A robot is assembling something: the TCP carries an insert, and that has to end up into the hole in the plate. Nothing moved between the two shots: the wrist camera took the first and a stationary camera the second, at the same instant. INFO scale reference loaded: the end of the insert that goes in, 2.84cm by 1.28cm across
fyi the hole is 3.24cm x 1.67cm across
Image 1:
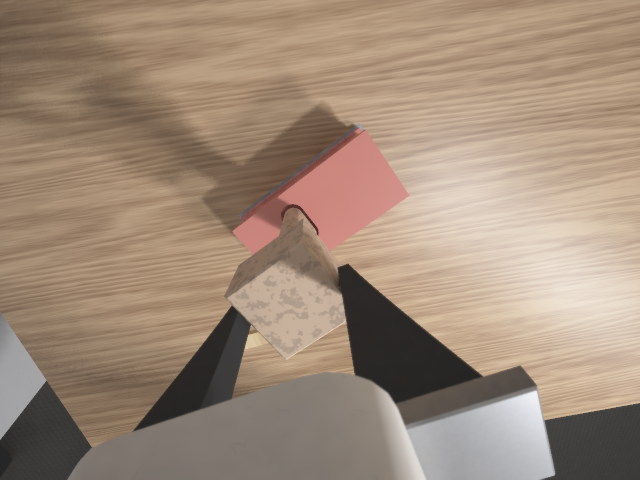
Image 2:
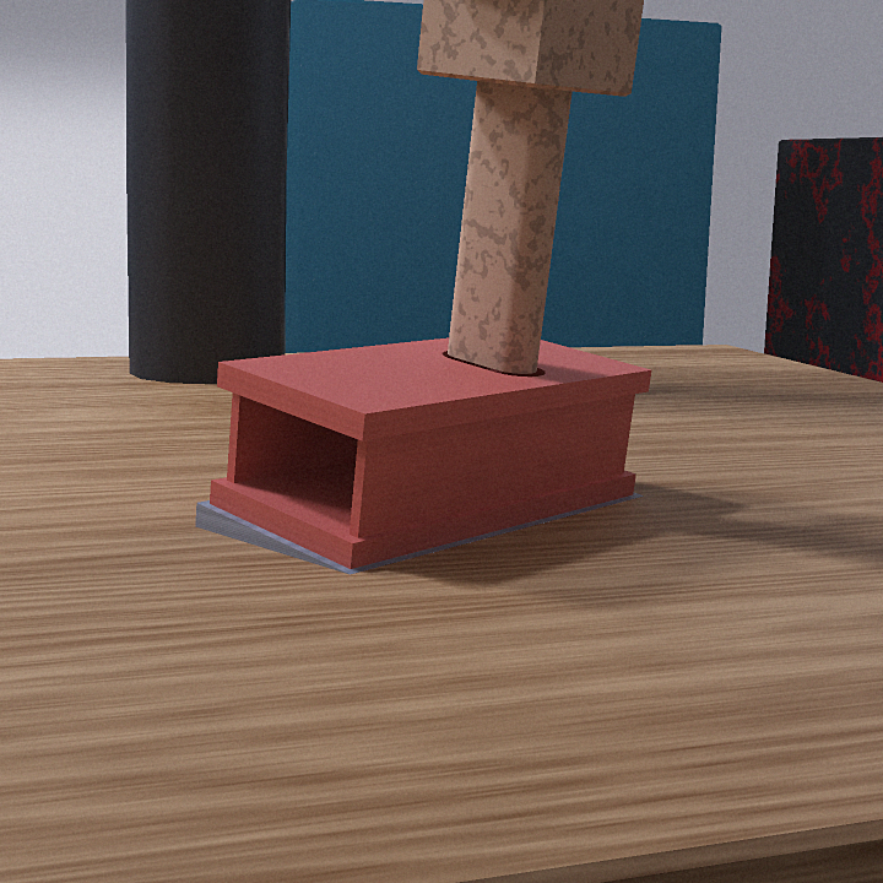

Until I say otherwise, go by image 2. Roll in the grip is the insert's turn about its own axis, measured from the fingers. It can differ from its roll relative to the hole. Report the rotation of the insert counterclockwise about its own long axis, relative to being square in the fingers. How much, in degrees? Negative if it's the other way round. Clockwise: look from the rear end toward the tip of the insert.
16
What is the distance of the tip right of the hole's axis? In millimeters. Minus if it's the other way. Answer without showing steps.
-0.5
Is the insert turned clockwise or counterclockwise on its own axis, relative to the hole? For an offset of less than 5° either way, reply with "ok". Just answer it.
ok
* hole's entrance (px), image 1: (300, 224)
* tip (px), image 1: (300, 225)
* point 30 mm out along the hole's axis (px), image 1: (298, 239)
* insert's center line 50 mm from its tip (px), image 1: (298, 252)
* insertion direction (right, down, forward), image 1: [-0.02, -0.35, 0.94]
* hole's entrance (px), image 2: (493, 362)
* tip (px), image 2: (491, 361)
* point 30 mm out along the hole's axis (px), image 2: (506, 254)
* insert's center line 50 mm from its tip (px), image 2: (513, 178)
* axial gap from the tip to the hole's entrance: 0.2 mm
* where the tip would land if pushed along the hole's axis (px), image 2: (491, 362)
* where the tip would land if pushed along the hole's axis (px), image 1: (300, 225)
